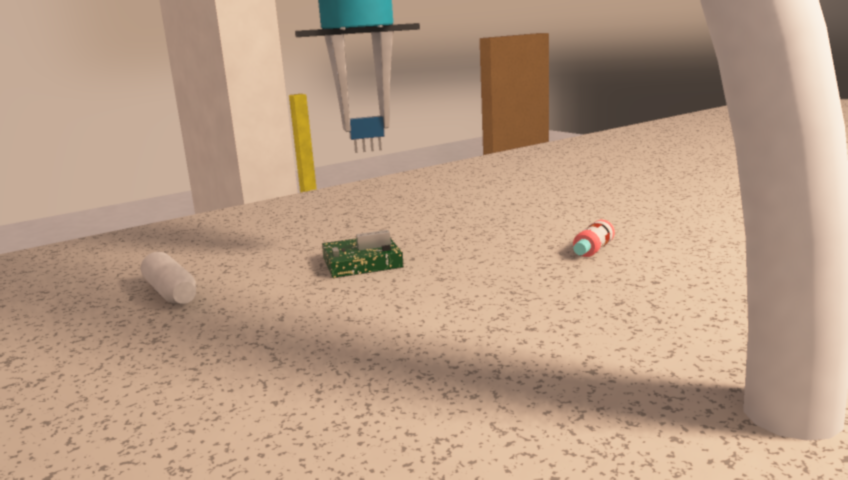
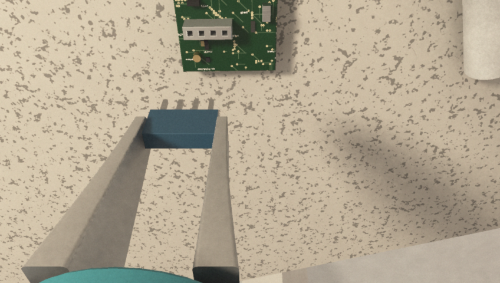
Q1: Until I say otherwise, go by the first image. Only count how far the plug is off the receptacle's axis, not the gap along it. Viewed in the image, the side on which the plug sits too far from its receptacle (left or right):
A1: Right
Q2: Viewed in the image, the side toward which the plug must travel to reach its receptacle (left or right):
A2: Left
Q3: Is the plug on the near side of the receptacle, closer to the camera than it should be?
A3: No
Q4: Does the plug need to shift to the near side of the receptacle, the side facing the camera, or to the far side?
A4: near
